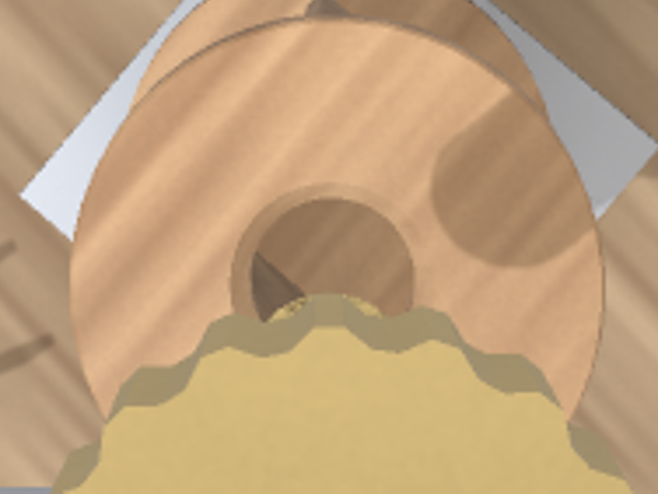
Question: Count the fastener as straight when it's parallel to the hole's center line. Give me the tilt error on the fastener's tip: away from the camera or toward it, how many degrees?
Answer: Away from the camera, 6°

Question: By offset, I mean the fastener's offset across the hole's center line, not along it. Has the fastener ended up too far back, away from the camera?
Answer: Yes
